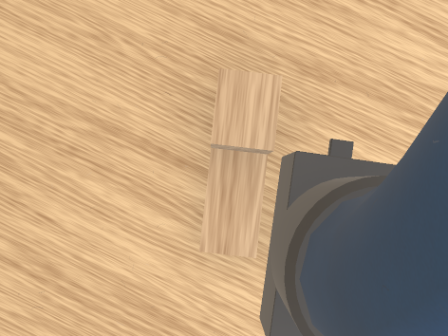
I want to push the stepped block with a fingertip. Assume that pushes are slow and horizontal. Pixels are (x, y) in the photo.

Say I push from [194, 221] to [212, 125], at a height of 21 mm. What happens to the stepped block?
It slides, and turns clockwise by about 30° (seen from above).
